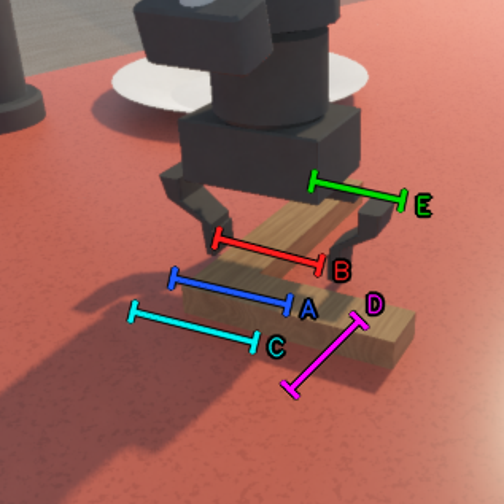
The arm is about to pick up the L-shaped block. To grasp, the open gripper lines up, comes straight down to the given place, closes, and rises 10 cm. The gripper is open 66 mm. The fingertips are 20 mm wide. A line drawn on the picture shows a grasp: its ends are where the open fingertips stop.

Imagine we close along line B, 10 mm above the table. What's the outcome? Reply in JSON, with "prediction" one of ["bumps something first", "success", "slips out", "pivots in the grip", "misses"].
{"prediction": "success"}
